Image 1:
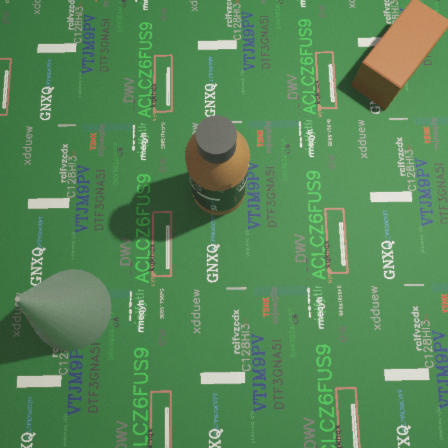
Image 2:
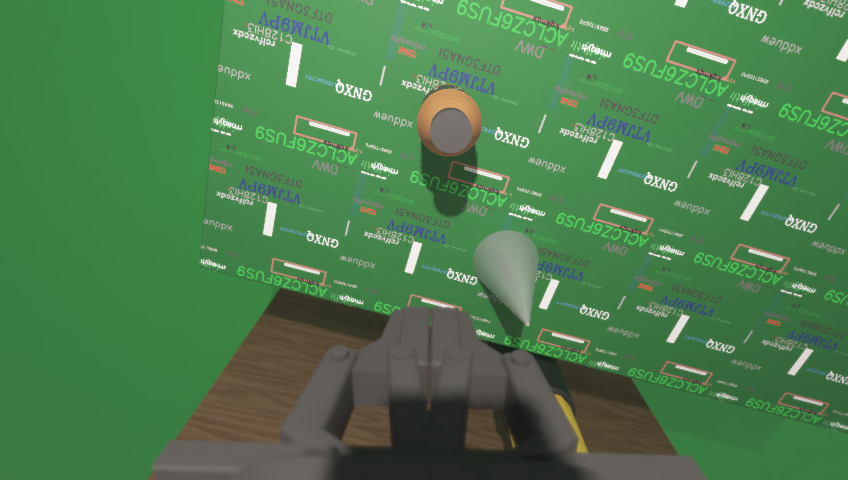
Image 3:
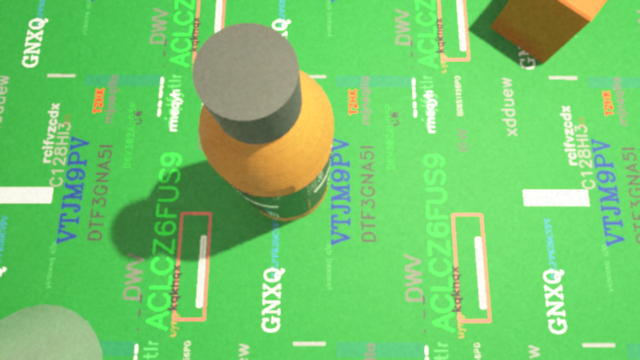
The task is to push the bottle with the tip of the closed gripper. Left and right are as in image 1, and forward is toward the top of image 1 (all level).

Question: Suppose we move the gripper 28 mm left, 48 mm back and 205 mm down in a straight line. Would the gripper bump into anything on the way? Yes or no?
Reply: No
